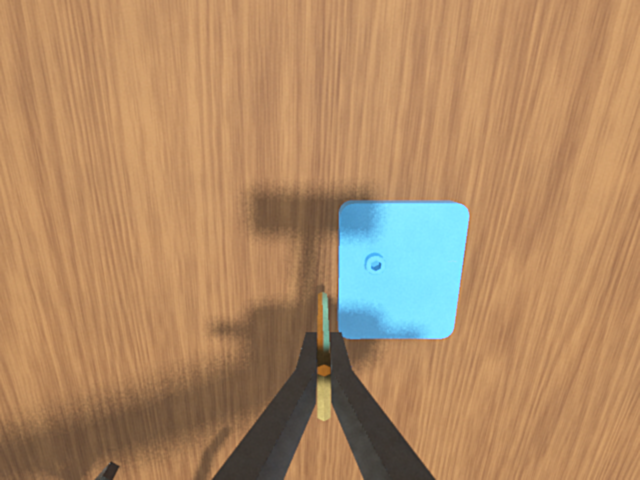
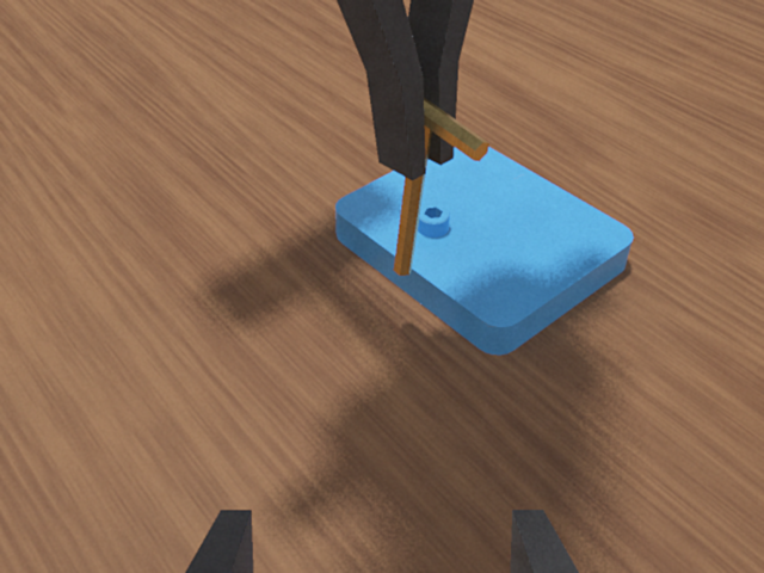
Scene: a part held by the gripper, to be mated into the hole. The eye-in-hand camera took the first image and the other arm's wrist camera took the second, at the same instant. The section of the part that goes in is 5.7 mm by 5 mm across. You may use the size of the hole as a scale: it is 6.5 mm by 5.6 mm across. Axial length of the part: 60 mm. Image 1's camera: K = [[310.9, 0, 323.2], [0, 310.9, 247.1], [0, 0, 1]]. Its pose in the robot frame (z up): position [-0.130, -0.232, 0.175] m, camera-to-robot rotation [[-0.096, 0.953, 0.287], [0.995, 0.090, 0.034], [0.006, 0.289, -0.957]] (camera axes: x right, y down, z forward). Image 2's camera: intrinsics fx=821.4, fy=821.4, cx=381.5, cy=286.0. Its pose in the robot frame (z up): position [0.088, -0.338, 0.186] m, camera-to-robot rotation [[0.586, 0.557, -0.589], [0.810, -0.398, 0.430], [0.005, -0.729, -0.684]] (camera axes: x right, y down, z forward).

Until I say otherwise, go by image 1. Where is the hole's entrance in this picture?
(376, 265)

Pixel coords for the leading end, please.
(322, 296)

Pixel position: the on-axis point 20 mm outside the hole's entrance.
(383, 280)

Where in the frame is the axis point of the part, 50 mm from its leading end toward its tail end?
(323, 362)

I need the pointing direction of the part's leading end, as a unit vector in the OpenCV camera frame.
[-0.01, -0.38, 0.92]

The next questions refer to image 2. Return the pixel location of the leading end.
(402, 270)

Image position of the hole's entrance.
(433, 212)

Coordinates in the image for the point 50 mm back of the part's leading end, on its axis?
(420, 134)

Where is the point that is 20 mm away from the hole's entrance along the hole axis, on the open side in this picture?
(436, 162)

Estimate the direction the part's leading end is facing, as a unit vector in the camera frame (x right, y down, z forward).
[-0.07, 0.68, 0.73]

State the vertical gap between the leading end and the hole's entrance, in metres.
0.0027 m

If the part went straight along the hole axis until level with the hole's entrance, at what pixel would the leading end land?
(402, 276)

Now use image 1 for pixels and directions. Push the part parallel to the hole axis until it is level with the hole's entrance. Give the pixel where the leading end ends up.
(322, 293)

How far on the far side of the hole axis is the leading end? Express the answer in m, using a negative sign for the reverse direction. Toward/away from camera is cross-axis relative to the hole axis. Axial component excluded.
0.0097

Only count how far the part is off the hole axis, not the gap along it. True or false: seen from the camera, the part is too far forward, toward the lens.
False

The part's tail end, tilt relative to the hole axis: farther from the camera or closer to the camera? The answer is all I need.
farther

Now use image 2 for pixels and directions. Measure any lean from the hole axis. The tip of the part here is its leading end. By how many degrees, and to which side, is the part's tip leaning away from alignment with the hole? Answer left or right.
4 degrees, left

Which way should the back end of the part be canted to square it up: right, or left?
It should be canted left.

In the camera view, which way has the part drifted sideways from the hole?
To the left

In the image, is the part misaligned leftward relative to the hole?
Yes
